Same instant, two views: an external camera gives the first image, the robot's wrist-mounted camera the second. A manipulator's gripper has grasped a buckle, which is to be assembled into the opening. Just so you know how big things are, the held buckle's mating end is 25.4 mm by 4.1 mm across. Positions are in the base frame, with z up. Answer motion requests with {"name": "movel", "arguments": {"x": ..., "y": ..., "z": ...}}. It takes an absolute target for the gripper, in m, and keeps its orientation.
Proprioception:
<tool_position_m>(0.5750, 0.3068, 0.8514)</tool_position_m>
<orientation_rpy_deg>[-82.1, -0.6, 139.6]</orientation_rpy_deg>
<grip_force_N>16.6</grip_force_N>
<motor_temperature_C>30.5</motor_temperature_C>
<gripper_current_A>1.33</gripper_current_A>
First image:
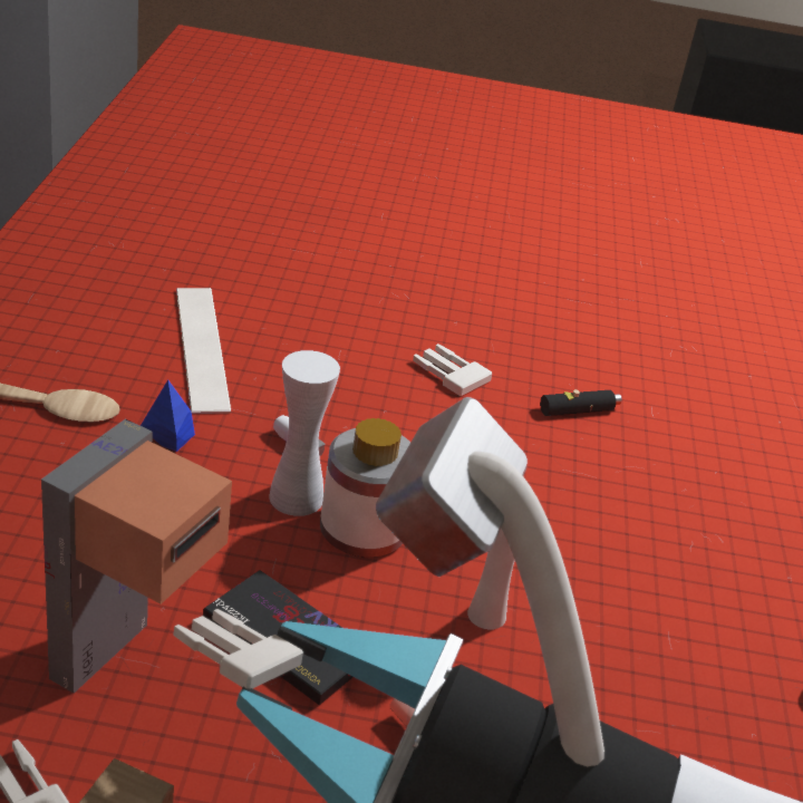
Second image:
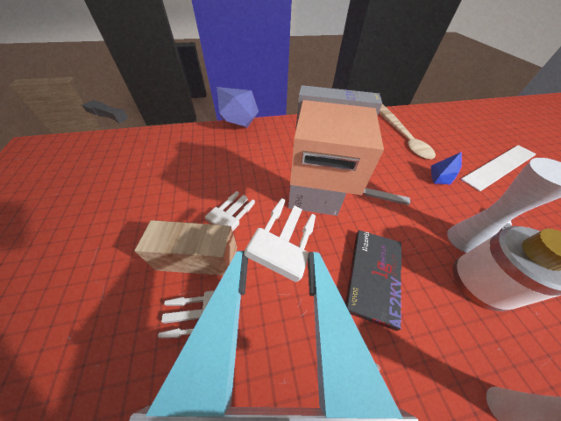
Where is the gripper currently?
(0.5750, 0.3068, 0.8514)
